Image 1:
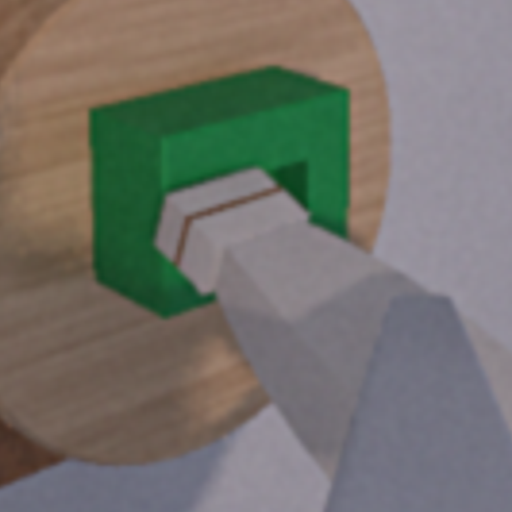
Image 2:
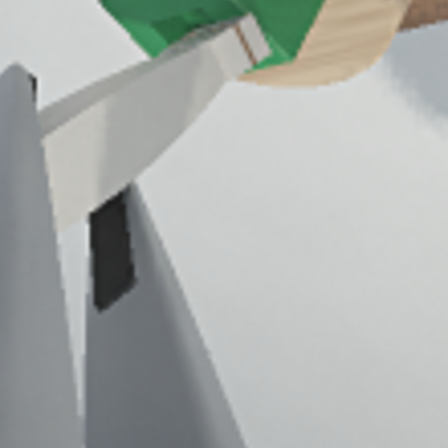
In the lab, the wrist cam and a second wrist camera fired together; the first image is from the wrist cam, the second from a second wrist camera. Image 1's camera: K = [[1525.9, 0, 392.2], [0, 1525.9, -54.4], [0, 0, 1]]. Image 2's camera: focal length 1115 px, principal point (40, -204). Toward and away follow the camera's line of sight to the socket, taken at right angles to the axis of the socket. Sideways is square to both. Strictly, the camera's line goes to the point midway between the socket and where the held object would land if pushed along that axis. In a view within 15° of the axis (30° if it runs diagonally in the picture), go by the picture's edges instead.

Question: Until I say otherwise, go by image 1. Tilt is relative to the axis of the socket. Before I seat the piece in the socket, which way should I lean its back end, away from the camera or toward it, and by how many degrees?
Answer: Toward the camera, by 12 degrees.

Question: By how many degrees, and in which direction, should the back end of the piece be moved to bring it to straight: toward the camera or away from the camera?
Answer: 12°, toward the camera

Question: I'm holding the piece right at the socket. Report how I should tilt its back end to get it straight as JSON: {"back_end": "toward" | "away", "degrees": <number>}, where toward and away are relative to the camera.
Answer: {"back_end": "toward", "degrees": 12}

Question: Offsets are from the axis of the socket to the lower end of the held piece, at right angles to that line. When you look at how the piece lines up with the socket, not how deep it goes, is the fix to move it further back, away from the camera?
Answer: Yes

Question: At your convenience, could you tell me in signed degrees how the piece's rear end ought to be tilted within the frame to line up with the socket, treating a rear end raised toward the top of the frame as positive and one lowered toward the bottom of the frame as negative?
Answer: +17°

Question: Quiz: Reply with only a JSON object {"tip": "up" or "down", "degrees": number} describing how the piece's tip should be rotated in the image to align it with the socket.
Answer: {"tip": "down", "degrees": 17}

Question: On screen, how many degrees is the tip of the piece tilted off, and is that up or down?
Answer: 17°, up
